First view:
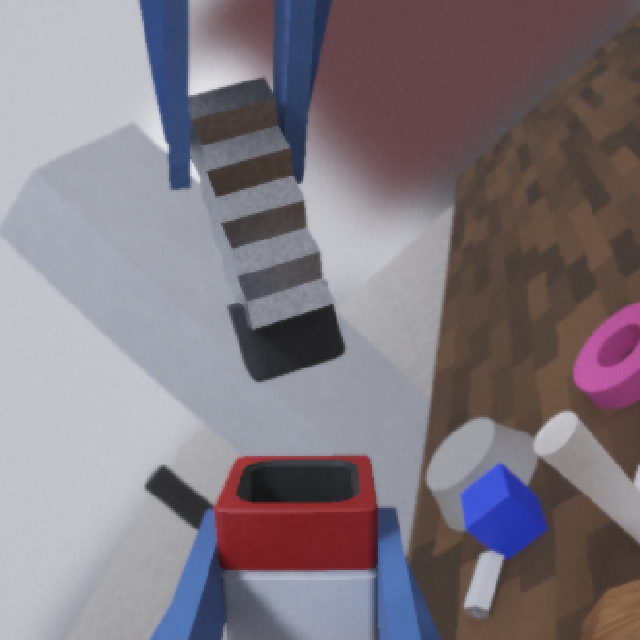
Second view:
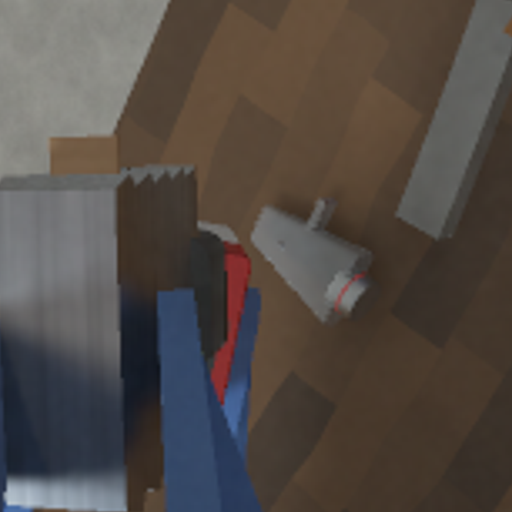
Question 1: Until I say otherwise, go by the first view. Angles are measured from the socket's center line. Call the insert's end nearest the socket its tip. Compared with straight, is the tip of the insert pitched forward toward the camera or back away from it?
The tip is pitched forward toward the camera.
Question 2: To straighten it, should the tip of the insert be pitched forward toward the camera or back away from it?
The tip should be pitched back away from the camera.
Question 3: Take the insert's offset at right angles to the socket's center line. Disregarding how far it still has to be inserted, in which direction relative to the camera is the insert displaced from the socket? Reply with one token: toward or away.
away
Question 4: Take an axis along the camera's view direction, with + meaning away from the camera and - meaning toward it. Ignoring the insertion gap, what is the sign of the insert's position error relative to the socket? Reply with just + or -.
+
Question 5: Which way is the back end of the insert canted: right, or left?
It's canted left.
